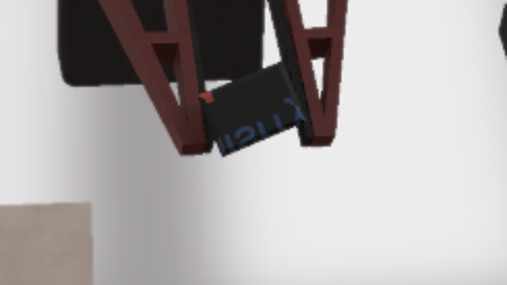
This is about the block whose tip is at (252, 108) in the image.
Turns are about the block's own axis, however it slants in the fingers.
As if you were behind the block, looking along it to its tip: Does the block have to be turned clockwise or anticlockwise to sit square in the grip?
Anticlockwise
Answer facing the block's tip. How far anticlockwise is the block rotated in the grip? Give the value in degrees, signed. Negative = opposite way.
19
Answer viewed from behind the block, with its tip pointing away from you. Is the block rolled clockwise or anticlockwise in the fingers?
Clockwise
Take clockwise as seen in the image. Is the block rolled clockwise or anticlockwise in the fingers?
Anticlockwise
